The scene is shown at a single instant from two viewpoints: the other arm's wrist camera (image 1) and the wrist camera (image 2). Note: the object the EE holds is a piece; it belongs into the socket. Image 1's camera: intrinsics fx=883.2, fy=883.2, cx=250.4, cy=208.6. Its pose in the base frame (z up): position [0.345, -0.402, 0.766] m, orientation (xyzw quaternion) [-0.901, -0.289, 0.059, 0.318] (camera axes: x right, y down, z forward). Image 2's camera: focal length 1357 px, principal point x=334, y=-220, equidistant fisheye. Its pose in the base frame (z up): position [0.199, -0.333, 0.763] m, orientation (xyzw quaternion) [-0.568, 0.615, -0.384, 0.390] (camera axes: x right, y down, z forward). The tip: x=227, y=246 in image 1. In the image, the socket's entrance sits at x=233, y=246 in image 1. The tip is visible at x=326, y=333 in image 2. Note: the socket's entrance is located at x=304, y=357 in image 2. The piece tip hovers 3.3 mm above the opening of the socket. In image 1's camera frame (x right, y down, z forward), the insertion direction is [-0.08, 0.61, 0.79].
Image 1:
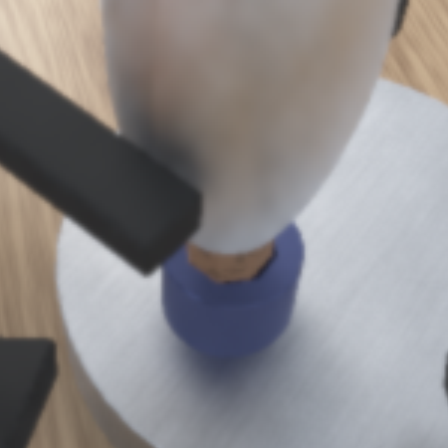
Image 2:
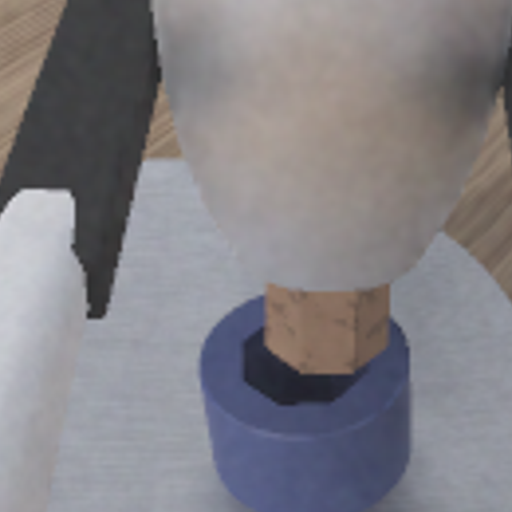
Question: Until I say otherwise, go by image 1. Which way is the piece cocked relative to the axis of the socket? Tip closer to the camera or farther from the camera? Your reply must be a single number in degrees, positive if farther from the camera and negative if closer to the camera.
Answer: 4.2
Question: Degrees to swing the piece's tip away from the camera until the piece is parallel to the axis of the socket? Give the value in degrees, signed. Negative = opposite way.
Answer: -4.2
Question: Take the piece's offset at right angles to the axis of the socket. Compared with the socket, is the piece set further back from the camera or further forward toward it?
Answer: Further forward
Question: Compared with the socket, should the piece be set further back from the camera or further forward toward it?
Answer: Further back
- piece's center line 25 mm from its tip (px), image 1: x=236, y=152
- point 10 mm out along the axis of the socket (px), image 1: x=237, y=209
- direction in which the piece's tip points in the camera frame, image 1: [-0.07, 0.55, 0.83]
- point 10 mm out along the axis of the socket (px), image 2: x=298, y=296
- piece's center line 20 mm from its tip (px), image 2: x=329, y=196
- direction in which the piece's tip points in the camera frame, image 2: [-0.02, 0.93, 0.37]
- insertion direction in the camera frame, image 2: [0.04, 0.91, 0.40]
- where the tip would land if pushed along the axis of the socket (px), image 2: x=327, y=353
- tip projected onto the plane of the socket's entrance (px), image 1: x=226, y=258
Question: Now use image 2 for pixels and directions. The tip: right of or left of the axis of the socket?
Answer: right
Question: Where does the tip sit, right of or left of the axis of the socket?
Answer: right
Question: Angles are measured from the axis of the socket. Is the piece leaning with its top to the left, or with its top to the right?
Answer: Top to the right
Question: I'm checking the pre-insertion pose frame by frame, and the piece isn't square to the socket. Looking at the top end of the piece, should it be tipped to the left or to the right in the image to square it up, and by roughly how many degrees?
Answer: To the left, about 3.7°
